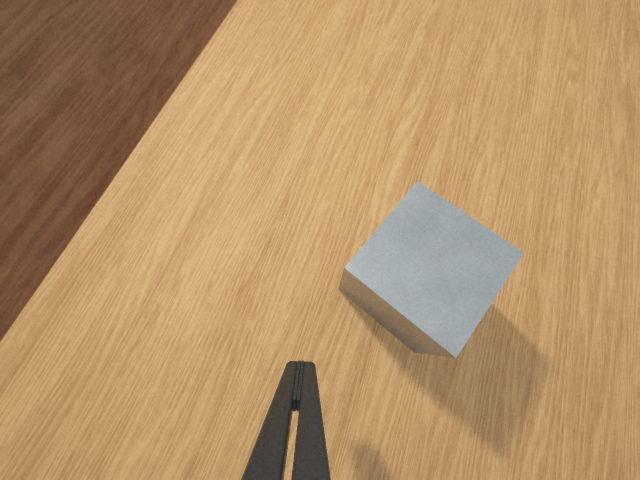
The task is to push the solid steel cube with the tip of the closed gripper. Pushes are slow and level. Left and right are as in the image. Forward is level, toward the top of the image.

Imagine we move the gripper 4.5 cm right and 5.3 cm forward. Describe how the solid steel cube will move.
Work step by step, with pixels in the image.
The push goes from (301, 365) to (387, 256).
In the image, it goes mostly up.
The center of mass is at (415, 274). Projected to the push's height, it's at (426, 266).
The push's line passes left of the center of mass.
Pushing up, left of the center of mass, turns it clockwise.
Answer: It slides, and turns clockwise by about 20° (seen from above).
